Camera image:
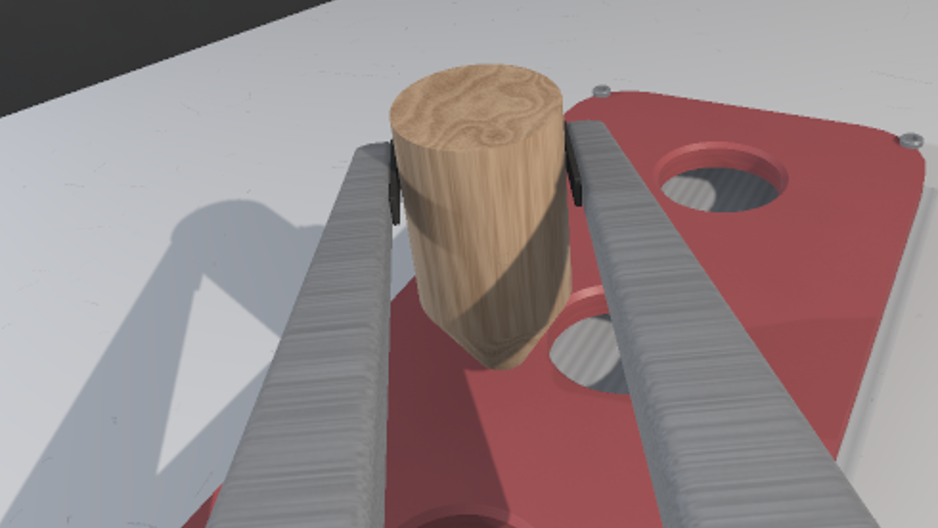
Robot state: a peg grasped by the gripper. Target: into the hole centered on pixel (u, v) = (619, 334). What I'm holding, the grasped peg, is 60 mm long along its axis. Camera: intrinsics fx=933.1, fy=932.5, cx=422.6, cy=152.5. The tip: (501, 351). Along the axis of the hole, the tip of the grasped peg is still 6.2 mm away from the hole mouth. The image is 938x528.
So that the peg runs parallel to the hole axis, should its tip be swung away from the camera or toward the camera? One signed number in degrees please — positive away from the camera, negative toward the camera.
-1
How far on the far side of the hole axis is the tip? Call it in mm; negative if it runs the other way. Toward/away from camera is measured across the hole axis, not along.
-10
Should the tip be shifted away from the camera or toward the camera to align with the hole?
Away
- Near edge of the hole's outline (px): (627, 388)
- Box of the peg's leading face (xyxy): [476, 333, 527, 370]
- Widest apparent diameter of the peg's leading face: 51 px
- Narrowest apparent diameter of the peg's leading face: 36 px
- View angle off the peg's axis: 45°
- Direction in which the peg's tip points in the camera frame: [0.12, 0.84, 0.53]
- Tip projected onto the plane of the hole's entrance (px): (504, 373)
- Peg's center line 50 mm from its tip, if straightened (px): (477, 147)
